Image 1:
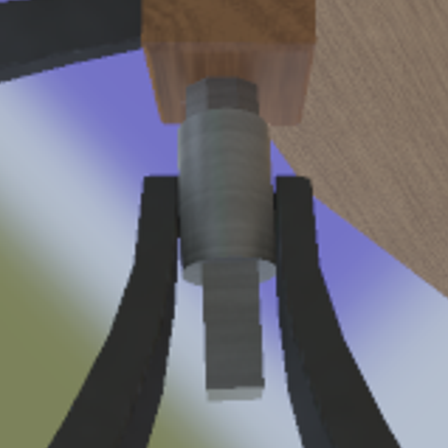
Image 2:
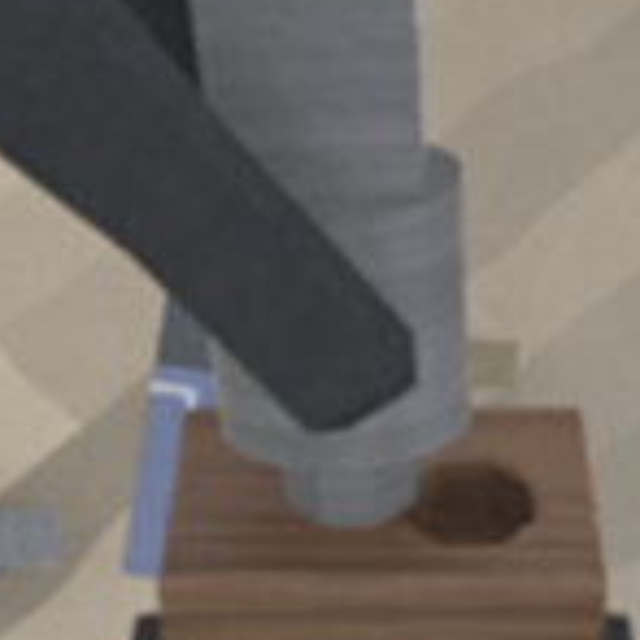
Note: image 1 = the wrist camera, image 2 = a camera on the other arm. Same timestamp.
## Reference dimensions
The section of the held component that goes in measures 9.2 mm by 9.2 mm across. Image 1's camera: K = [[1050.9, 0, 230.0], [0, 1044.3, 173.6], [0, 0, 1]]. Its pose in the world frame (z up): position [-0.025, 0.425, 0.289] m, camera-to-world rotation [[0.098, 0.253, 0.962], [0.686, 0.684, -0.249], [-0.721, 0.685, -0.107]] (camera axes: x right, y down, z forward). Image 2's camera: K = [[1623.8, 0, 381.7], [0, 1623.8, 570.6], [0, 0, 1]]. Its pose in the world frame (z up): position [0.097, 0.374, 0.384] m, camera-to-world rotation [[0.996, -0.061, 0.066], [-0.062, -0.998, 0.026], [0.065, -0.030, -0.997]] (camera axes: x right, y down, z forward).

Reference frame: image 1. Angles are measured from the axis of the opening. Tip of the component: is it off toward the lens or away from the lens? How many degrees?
Away from the lens, 4°

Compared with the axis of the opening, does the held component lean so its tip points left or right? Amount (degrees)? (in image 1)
3° left

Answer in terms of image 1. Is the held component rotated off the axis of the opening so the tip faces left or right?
Left

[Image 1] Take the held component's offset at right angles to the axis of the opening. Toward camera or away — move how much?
8 mm away from the camera.

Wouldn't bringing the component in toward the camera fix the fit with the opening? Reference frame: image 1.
No
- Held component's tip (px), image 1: (221, 90)
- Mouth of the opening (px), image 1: (220, 106)
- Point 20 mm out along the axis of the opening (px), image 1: (218, 249)
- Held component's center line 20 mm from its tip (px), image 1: (228, 238)
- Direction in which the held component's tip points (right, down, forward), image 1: [-0.04, -0.95, 0.31]
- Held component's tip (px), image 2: (352, 489)
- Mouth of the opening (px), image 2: (467, 497)
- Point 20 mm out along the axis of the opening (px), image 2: (478, 256)
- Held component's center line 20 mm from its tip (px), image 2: (329, 238)
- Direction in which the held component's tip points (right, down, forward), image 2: [0.06, 0.77, 0.63]
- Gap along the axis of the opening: 1 mm
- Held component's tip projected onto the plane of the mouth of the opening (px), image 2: (352, 494)
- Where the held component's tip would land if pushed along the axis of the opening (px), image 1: (221, 86)

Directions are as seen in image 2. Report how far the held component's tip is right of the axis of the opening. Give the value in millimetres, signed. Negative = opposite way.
-8

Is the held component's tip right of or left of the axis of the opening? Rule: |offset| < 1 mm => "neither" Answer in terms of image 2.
Left
